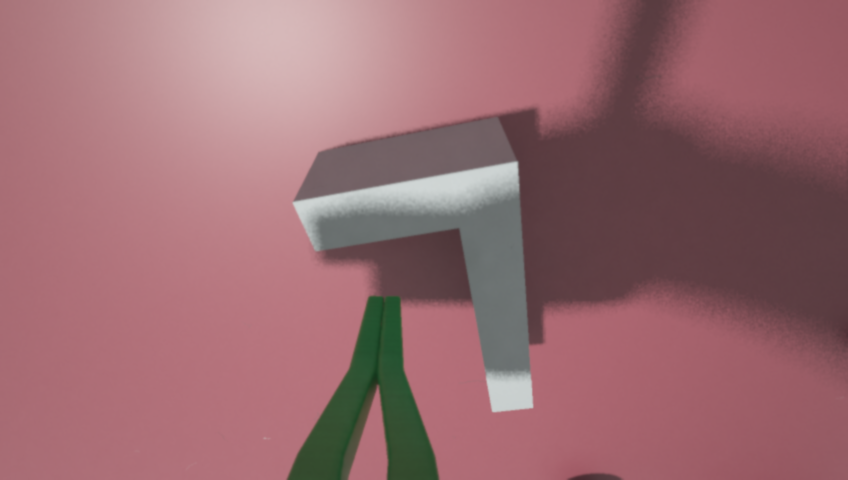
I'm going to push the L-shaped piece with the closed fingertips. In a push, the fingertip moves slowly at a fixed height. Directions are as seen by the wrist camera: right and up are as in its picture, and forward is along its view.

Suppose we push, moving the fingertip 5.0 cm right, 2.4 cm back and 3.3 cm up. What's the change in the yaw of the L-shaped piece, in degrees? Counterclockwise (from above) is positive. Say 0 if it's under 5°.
-27
